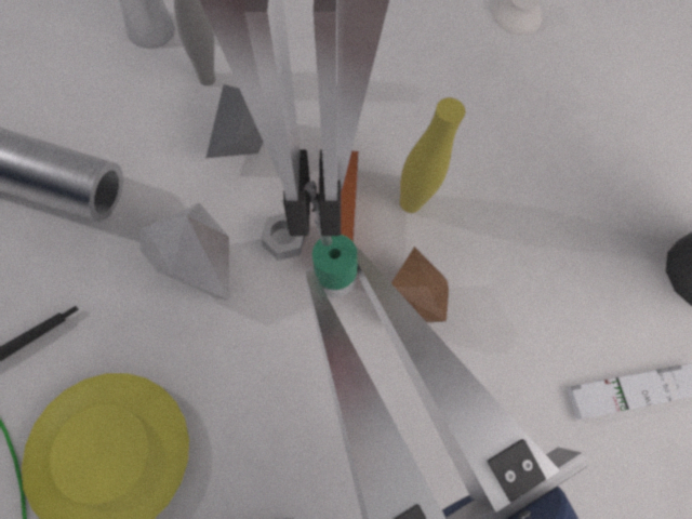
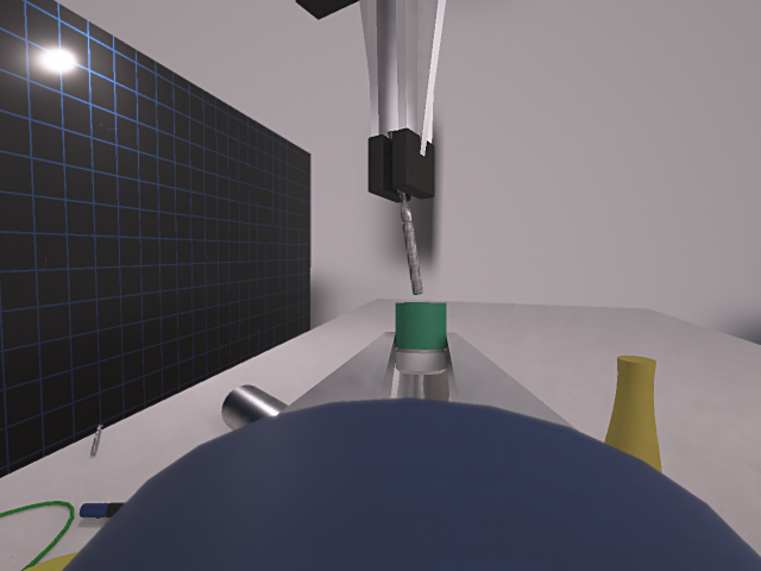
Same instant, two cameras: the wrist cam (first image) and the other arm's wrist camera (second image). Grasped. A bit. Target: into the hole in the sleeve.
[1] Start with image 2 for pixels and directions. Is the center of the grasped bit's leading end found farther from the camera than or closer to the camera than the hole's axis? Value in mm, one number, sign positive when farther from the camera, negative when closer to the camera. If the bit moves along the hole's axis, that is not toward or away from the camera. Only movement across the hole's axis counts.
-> 4.5
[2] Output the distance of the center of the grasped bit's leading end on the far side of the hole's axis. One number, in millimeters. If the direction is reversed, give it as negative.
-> 4.5
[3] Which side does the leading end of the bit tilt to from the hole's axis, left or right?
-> right
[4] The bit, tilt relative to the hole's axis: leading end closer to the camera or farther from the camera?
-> farther
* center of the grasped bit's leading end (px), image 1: (327, 241)
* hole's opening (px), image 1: (334, 253)
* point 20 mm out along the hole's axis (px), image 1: (333, 228)
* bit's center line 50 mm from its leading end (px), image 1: (312, 195)
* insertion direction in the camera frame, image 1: [0.00, 0.45, 0.89]
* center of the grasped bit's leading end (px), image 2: (418, 294)
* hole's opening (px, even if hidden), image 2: (420, 302)
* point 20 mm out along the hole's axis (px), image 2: (420, 246)
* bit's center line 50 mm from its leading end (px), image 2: (396, 154)
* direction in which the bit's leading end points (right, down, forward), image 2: [0.16, 0.98, 0.09]
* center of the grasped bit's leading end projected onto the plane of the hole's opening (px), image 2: (418, 303)
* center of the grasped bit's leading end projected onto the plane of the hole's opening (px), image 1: (327, 245)
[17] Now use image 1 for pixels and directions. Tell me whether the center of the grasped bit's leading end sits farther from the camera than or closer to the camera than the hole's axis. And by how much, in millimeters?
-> farther, 3.7 mm
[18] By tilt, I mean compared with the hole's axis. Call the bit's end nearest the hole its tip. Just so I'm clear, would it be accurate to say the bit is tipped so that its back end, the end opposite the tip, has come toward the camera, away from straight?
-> Yes
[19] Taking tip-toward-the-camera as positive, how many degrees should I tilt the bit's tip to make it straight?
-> 12 degrees
